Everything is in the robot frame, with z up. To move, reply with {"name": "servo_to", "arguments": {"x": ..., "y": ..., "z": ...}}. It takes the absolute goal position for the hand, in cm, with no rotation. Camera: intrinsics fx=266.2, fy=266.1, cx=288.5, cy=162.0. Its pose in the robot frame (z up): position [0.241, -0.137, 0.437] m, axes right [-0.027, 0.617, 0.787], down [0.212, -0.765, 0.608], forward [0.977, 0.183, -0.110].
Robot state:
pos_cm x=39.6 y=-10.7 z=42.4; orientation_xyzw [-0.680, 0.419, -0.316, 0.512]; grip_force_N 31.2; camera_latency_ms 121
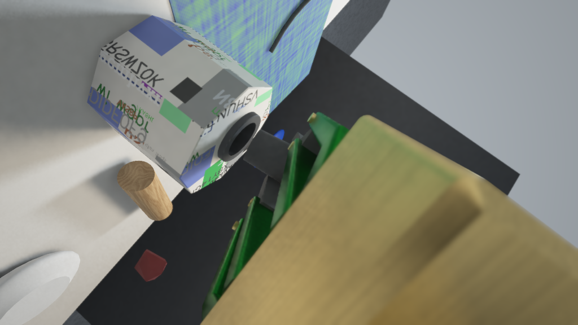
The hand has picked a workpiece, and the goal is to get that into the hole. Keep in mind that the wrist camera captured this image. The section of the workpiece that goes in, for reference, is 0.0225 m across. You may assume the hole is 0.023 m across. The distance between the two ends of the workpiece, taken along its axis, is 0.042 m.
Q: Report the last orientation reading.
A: [-0.680, 0.419, -0.316, 0.512]
